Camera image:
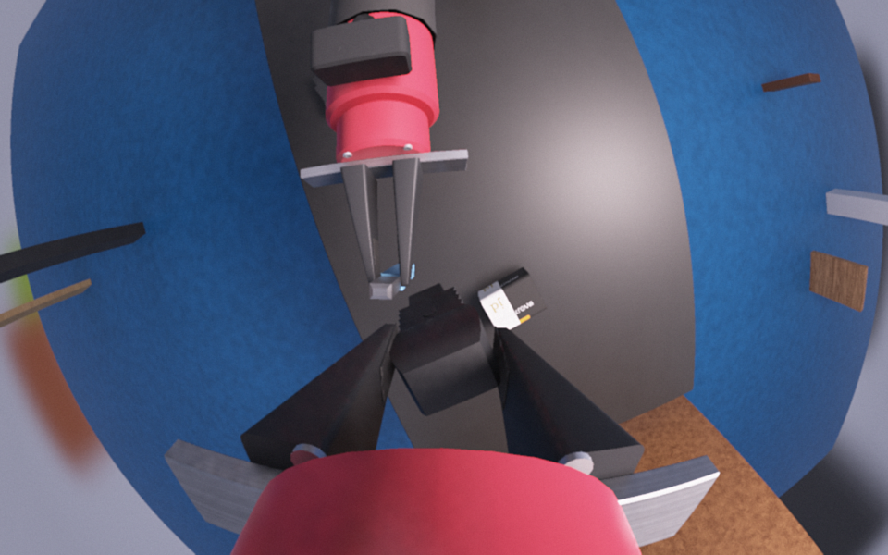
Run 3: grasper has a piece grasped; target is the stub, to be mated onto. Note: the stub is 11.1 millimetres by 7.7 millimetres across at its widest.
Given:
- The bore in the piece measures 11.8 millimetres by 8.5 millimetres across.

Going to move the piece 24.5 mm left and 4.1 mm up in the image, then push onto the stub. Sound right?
No. Swing the piece's tail end 7.9 degrees left and 6.0 degrees up in the image, pivoting on its leading end. Twist it 24.2 degrees clockwise, as seen from its tail end. Then make that move, and slide it straight on.
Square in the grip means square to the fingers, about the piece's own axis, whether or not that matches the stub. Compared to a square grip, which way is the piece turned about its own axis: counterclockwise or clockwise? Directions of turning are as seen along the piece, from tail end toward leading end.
counterclockwise
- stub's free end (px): (379, 292)
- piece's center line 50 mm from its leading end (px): (442, 346)
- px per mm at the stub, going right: 2.0
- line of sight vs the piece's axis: 18.2 degrees
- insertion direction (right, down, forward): [0.01, -0.13, 0.99]
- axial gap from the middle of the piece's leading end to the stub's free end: 2.7 mm
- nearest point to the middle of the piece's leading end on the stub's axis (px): (378, 292)
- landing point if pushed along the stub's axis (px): (429, 300)
